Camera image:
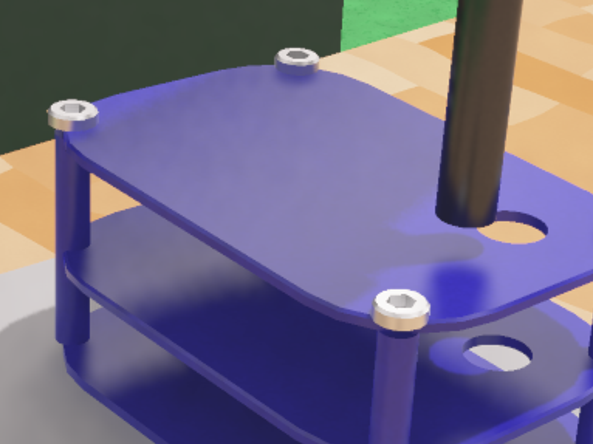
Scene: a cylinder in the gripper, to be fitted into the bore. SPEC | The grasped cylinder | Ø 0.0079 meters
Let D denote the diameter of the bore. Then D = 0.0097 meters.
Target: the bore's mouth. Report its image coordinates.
x=511, y=226
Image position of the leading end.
x=465, y=214
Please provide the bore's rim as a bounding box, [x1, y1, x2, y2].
[475, 210, 548, 243]
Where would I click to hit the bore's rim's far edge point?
x=513, y=211
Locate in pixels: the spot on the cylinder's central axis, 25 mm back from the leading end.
x=487, y=30
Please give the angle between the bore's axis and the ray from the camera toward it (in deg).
64°
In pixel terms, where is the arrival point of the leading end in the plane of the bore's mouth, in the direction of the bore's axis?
x=462, y=245
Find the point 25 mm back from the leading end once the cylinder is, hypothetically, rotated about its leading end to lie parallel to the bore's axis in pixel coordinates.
x=484, y=30
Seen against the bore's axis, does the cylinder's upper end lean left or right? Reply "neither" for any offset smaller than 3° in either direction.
neither
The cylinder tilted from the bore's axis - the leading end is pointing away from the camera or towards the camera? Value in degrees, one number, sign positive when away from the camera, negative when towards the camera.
0
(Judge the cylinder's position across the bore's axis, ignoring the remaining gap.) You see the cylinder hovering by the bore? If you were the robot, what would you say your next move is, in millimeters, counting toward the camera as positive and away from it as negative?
-7 mm
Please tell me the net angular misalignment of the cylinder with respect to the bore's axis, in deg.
1°
